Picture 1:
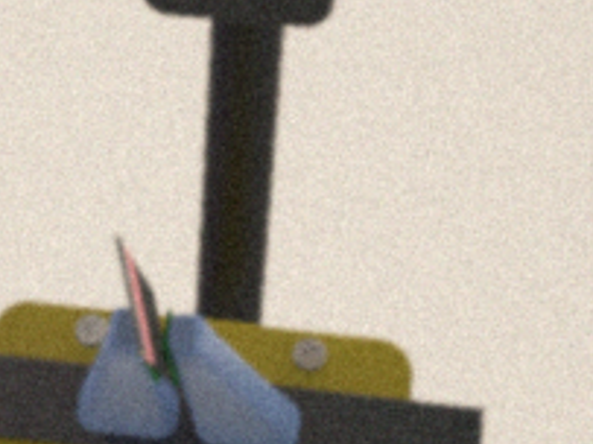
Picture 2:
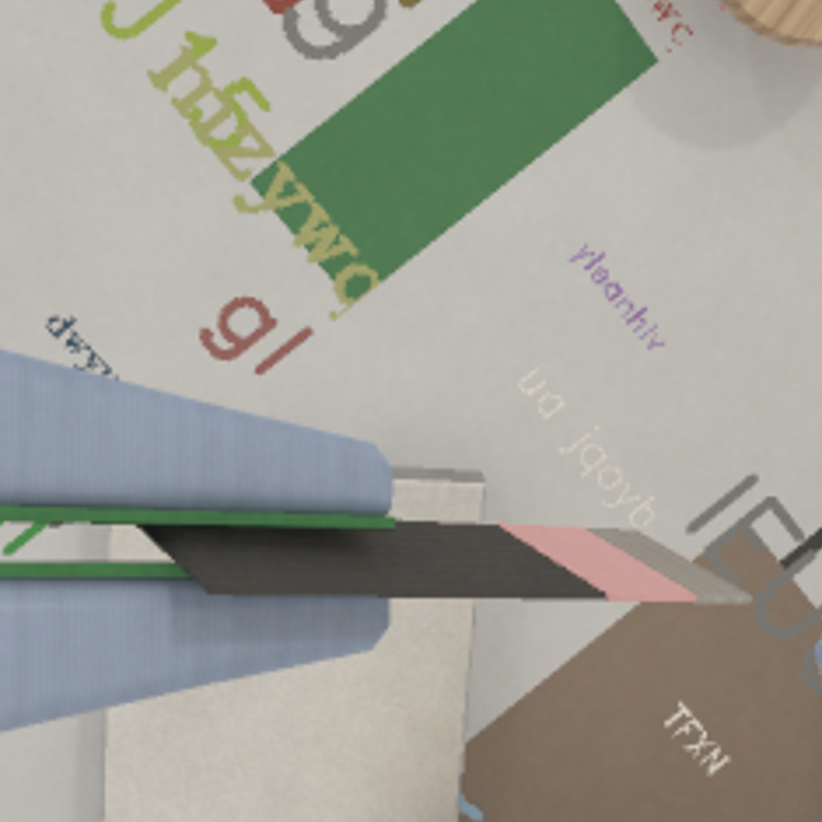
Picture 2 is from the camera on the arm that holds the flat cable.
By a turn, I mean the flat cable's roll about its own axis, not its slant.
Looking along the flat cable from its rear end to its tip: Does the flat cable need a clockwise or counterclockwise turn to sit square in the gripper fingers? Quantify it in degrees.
Counterclockwise, 18.9°
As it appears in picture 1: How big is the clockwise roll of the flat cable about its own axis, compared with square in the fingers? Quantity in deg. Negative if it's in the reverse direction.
-18.9
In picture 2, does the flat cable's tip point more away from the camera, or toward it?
Away
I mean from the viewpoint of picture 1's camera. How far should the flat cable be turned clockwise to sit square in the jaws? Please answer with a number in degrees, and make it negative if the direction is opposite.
18.9
